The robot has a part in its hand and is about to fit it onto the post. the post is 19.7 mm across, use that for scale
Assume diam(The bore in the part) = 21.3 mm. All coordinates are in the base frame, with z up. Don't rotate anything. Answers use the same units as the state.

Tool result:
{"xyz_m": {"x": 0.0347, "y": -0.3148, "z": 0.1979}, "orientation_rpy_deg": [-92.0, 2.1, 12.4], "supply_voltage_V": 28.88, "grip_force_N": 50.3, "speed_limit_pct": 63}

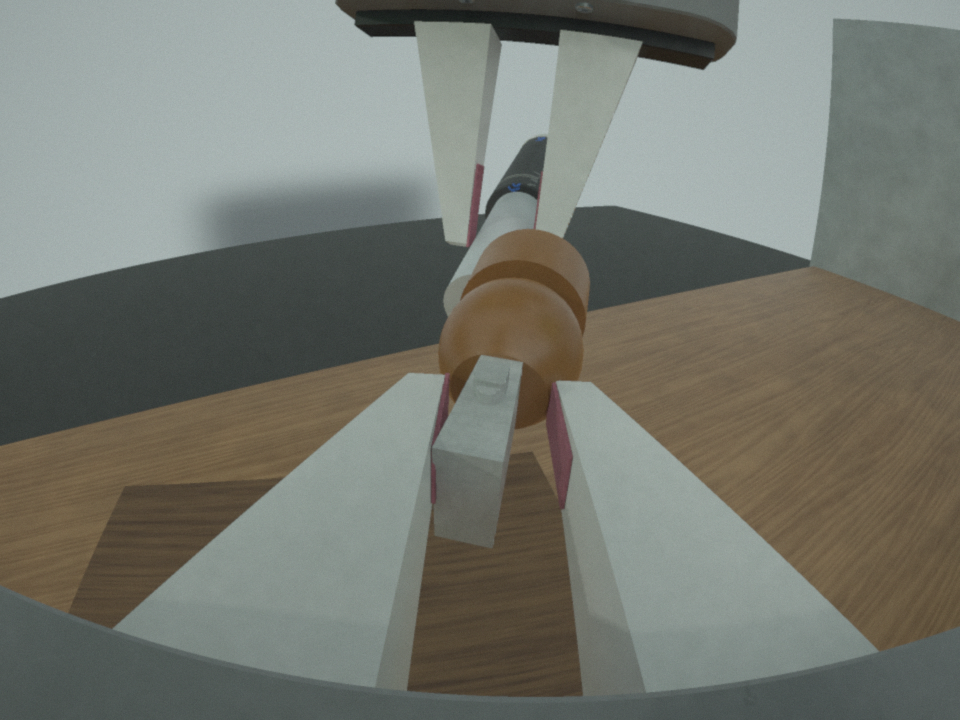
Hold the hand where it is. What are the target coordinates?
{"x": 0.0347, "y": -0.3148, "z": 0.1979}
